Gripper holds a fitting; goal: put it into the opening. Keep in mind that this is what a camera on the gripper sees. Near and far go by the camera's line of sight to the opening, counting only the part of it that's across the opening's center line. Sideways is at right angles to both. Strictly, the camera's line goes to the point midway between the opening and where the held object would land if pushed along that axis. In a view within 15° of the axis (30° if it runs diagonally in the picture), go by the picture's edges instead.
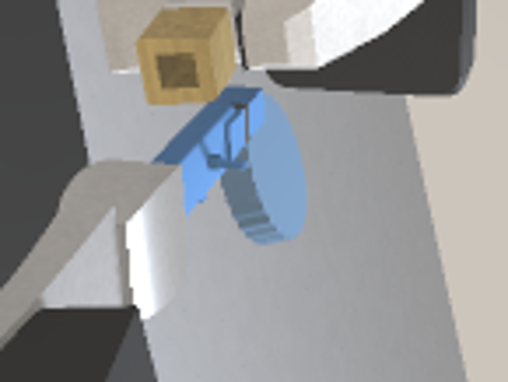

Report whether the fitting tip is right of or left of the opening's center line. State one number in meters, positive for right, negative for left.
0.0081

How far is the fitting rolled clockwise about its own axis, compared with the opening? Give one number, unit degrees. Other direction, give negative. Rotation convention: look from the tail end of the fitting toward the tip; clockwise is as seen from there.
4.2

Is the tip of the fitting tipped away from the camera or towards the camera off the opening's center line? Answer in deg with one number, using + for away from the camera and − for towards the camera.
1.3

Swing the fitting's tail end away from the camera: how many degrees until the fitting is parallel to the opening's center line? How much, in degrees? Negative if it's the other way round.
1.3
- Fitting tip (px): [246, 102]
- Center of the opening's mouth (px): [177, 71]
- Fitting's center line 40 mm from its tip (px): [83, 284]
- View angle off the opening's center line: 29.7°
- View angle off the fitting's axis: 28.5°
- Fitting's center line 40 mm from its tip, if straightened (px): [135, 322]
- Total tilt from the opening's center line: 7.2°
